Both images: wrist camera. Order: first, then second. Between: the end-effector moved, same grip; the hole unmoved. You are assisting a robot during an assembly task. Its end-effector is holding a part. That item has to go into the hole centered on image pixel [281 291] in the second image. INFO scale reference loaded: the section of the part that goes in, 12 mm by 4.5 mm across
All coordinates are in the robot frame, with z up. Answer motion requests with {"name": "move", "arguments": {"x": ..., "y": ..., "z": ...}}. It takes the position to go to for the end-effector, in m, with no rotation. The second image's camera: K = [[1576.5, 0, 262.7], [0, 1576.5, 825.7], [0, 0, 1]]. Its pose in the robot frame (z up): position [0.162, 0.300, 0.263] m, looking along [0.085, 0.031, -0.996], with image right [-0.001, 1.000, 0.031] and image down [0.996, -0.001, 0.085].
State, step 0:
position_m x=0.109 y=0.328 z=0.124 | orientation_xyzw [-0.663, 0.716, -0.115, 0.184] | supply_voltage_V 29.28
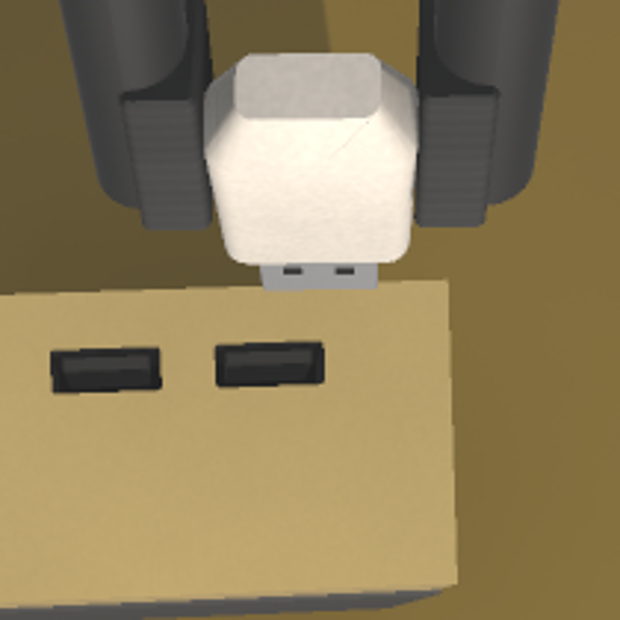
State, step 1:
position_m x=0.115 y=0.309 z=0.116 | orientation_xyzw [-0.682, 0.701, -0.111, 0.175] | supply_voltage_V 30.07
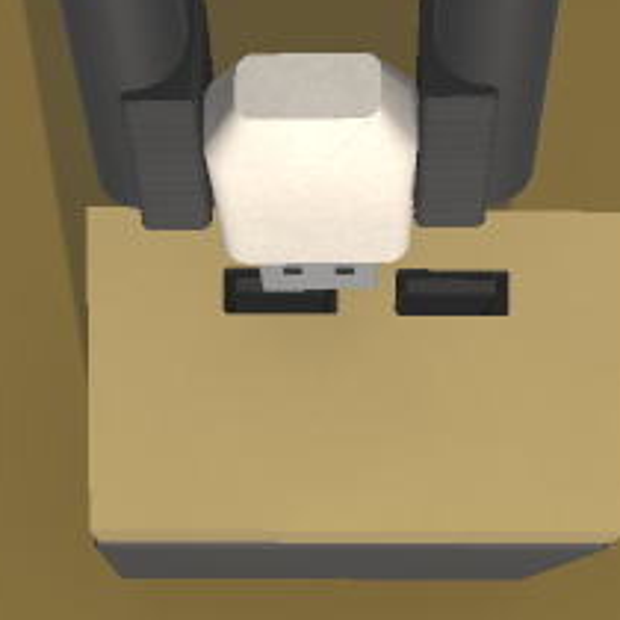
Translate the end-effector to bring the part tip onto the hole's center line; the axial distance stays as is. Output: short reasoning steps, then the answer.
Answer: Now at x=0.115 y=0.309 z=0.116
Move by x=0.002 y=-0.004 z=0.000
x: 0.115 + 0.002 = 0.117
y: 0.309 - 0.004 = 0.305
z: 0.116 + 0.000 = 0.116
Final answer: {"name": "move", "arguments": {"x": 0.117, "y": 0.305, "z": 0.116}}
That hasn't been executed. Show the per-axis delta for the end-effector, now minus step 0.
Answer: x=0.006 y=-0.019 z=-0.008
